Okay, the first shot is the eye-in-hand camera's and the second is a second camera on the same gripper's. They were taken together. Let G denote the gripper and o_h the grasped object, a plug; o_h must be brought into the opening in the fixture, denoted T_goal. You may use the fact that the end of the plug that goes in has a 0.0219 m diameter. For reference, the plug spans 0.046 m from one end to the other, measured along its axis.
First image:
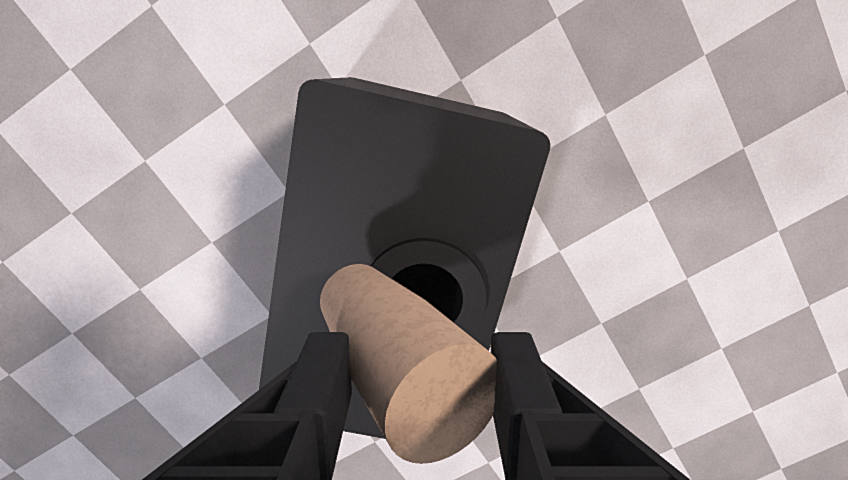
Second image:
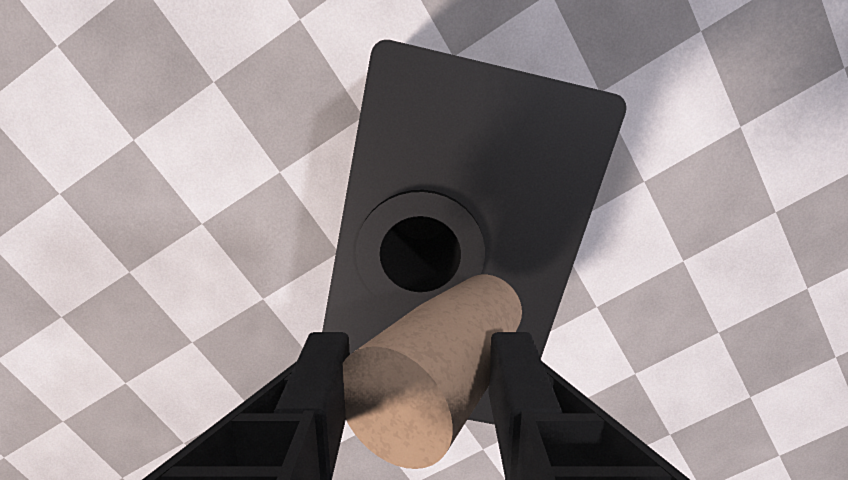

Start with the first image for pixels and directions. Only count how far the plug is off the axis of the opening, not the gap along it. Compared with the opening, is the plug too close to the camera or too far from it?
Too close
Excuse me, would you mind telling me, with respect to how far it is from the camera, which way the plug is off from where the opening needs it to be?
Too near the camera
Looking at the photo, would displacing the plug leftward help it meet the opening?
No
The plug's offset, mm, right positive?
-18 mm
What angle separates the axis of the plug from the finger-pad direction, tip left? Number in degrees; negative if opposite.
28
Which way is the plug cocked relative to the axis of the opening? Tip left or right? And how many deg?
28° left
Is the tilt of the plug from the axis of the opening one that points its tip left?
Yes
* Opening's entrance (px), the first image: (423, 300)
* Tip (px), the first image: (354, 296)
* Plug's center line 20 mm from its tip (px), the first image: (386, 334)
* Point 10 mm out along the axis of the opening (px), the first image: (423, 317)
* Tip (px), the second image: (488, 307)
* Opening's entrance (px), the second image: (420, 255)
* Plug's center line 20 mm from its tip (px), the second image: (454, 342)
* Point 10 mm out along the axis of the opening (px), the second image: (419, 269)
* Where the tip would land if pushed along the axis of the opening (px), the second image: (482, 282)
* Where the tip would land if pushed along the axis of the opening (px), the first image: (361, 273)
